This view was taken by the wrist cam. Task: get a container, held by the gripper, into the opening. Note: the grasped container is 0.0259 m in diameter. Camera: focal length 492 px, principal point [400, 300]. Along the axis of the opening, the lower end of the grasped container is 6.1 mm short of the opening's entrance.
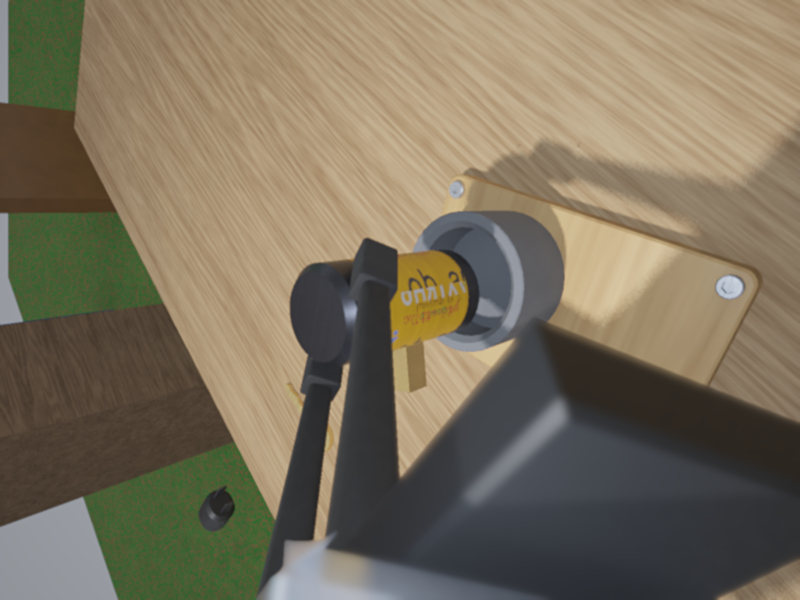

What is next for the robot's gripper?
It's lined up and straight, so slide it straight in.
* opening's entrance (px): [459, 282]
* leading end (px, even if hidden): [448, 290]
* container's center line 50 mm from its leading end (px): [320, 316]
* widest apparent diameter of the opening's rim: 110 px
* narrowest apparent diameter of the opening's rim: 88 px
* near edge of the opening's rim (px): [506, 273]
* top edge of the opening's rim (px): [449, 228]
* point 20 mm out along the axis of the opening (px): [418, 290]
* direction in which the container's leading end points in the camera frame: [0.69, -0.14, 0.72]
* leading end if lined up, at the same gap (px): [448, 284]
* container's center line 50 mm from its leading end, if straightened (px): [320, 315]
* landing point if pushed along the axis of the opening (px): [460, 288]
